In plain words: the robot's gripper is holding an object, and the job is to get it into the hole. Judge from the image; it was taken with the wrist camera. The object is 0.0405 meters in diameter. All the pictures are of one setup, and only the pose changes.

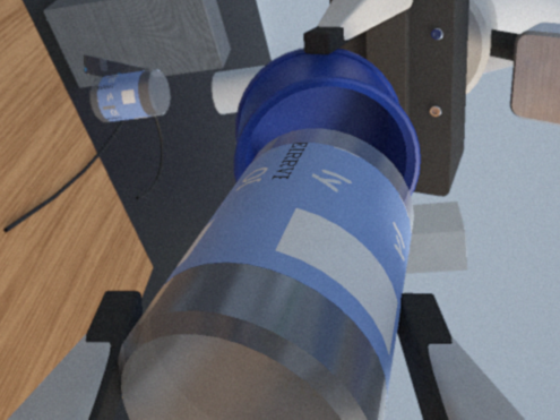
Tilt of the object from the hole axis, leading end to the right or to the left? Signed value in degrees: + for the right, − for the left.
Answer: +20
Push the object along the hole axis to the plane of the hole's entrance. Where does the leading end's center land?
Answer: (321,167)
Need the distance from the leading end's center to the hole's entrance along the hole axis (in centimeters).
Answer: 1.76 cm

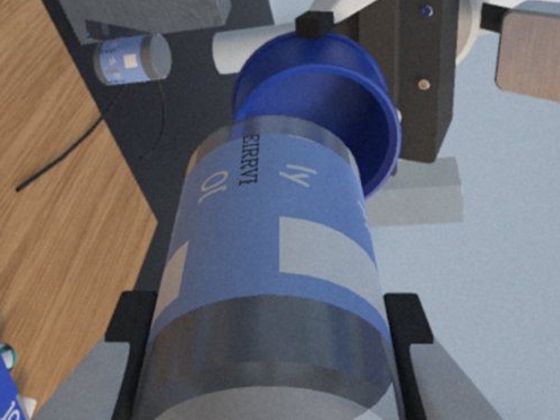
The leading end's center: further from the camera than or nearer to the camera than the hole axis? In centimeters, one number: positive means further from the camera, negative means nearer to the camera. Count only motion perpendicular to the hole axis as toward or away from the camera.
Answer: -0.73
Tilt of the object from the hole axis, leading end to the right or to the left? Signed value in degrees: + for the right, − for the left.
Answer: +1
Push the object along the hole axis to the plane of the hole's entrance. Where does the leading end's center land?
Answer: (273,125)
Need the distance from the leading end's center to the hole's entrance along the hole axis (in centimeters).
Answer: 2.95 cm

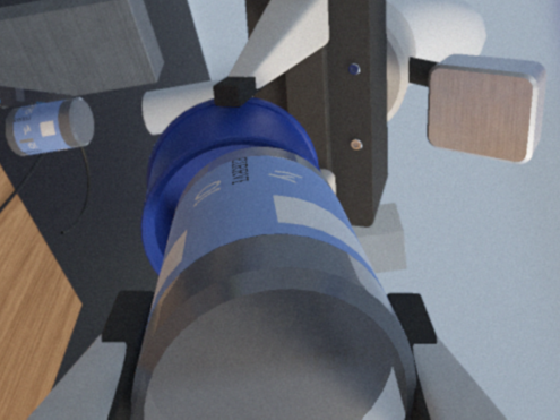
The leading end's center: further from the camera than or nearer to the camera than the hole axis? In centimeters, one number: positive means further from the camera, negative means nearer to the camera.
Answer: -0.52
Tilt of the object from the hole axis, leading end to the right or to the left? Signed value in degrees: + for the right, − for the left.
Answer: +2
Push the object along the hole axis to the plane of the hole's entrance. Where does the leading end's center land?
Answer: (254,205)
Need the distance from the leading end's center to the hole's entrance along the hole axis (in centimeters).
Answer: 0.88 cm

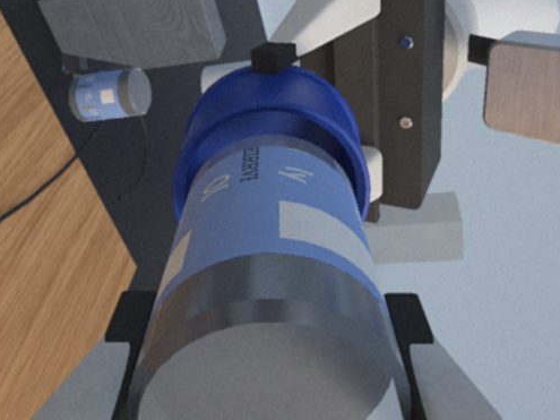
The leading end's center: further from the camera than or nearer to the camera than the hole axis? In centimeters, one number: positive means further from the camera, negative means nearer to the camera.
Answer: 0.00
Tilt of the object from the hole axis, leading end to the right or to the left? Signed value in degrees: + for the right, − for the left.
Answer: 0
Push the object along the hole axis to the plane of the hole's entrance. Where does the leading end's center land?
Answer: (271,195)
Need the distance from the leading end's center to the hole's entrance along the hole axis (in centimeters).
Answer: 0.56 cm

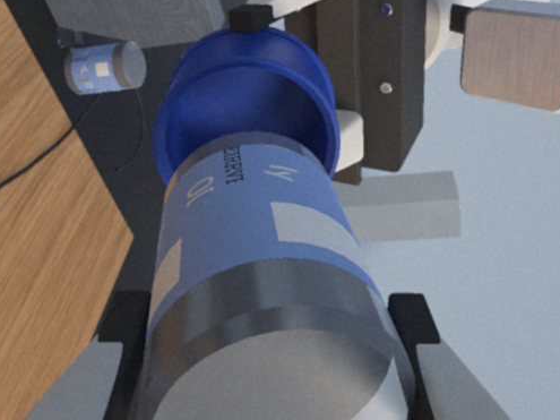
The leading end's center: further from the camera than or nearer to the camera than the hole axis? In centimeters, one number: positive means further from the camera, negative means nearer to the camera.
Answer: +0.63
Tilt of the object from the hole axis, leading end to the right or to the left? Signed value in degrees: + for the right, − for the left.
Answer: -7
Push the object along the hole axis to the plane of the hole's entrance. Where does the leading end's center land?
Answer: (252,168)
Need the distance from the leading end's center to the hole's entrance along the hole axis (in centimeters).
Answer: 1.71 cm

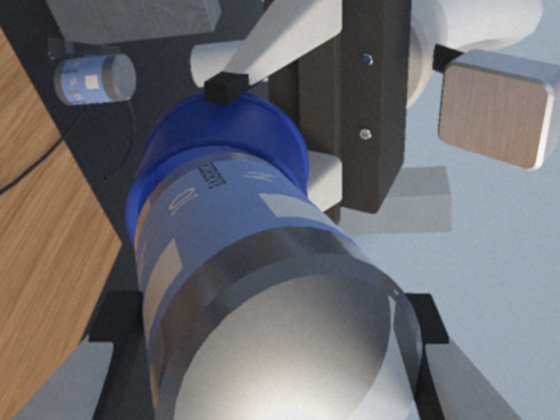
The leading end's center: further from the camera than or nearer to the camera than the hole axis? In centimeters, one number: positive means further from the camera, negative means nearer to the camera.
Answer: -0.84
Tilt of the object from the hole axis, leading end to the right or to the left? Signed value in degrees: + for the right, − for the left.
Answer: -15
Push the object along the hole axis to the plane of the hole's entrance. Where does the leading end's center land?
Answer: (225,196)
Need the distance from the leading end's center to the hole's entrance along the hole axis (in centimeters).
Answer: 1.50 cm

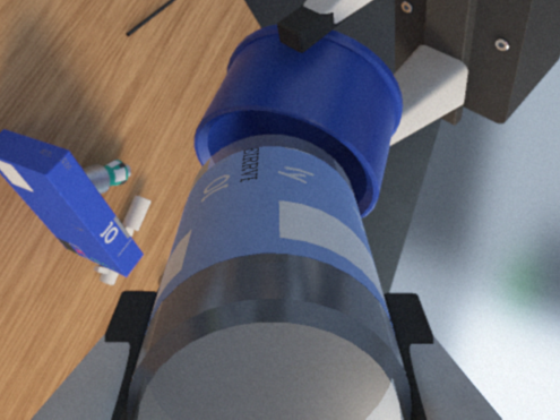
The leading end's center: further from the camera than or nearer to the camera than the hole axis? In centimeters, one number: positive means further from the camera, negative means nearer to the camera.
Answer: -0.30
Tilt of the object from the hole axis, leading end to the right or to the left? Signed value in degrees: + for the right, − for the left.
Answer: -11
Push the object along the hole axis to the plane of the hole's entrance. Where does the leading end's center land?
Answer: (286,168)
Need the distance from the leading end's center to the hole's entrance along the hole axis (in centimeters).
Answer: 1.20 cm

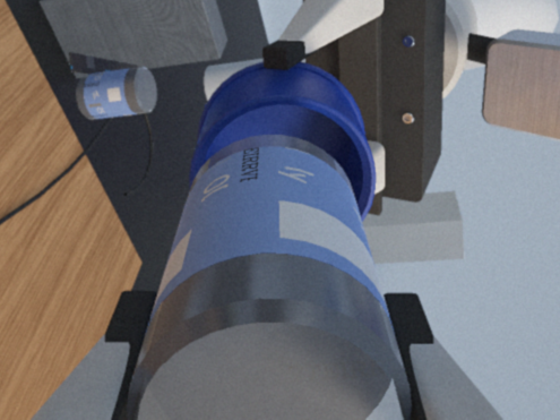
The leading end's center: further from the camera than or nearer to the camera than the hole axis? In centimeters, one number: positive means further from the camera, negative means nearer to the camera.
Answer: -0.15
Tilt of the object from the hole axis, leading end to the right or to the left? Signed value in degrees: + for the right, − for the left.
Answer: 0
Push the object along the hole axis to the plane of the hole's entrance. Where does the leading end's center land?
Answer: (271,179)
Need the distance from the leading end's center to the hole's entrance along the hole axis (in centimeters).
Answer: 1.43 cm
